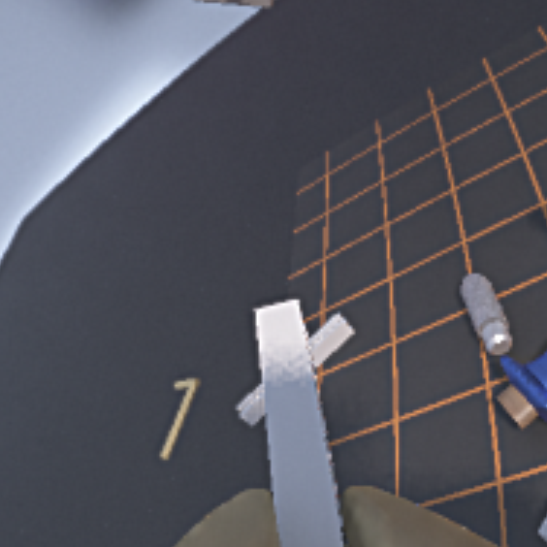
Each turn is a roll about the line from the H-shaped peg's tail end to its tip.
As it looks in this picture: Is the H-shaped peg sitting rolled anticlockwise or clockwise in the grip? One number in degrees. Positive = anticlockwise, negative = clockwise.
15.8
